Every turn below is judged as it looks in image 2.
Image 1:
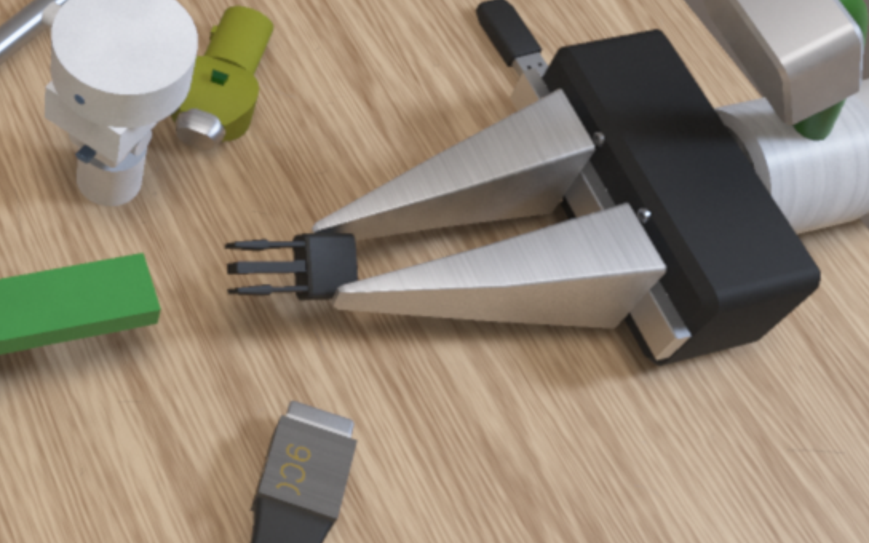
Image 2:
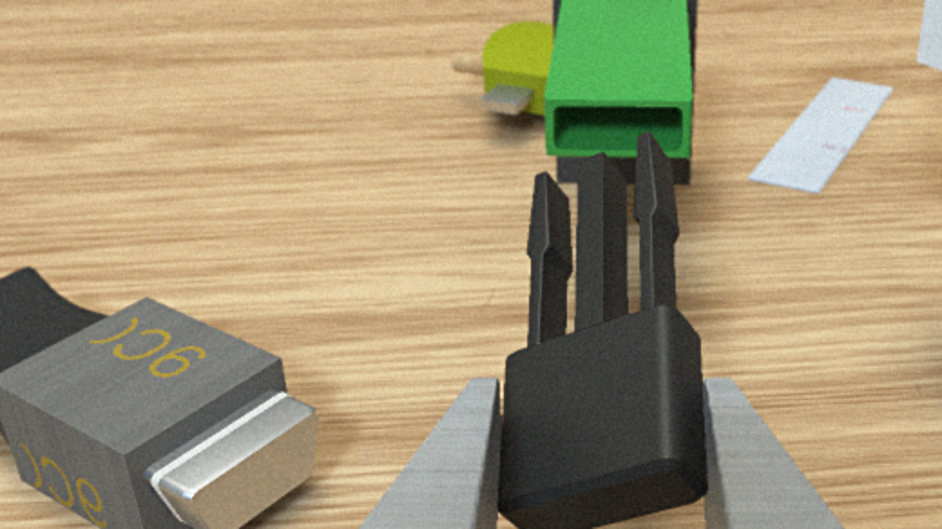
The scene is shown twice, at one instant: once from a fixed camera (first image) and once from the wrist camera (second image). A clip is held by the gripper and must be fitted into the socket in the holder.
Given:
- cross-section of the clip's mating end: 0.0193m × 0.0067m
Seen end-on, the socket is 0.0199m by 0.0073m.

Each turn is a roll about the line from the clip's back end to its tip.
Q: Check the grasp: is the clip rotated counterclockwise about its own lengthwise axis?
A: Yes
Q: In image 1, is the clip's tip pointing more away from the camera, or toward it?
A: Toward
